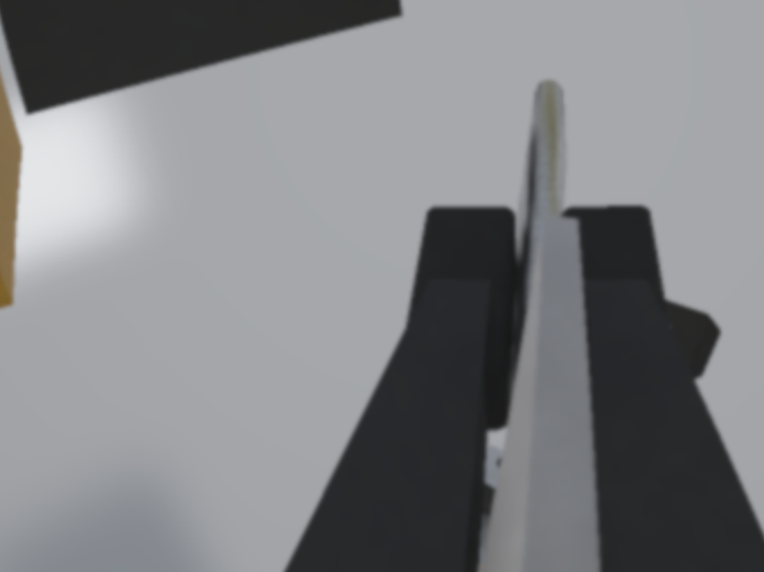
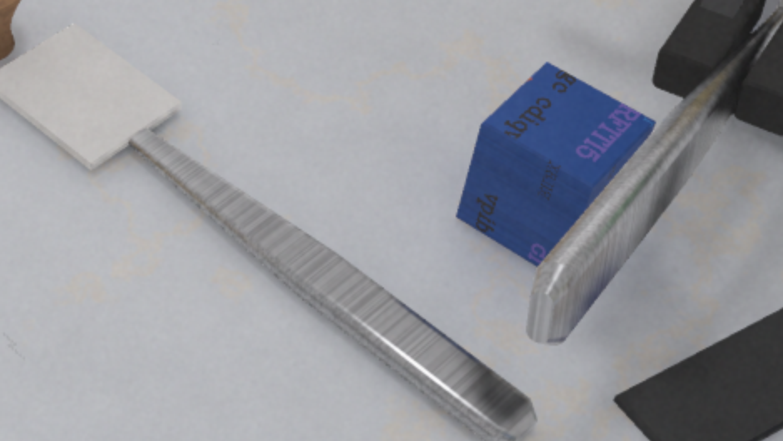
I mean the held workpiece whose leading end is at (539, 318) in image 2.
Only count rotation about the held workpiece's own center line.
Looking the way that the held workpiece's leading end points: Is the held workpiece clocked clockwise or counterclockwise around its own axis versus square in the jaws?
Clockwise
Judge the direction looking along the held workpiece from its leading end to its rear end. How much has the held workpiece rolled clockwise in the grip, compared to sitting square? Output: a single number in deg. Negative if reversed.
-8
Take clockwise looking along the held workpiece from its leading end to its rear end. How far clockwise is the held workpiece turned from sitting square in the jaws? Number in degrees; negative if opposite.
-8
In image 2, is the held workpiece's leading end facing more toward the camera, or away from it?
Toward
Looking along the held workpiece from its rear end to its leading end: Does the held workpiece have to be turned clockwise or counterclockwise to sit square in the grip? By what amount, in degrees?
8 degrees counterclockwise
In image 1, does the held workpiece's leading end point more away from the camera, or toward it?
Away
